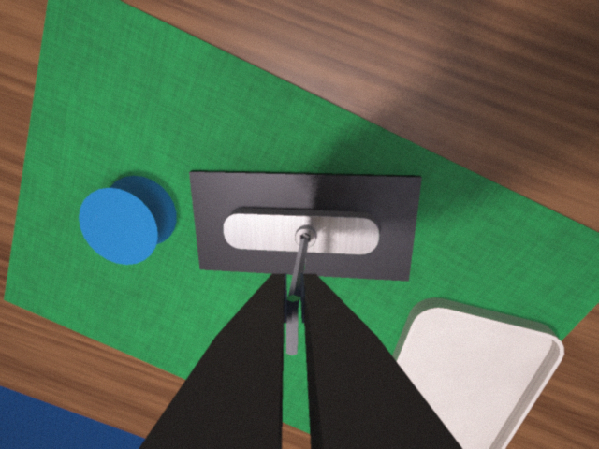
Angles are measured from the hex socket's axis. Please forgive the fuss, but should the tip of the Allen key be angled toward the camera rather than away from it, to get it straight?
Yes
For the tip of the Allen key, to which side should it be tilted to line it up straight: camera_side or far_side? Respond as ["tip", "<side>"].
["tip", "camera_side"]
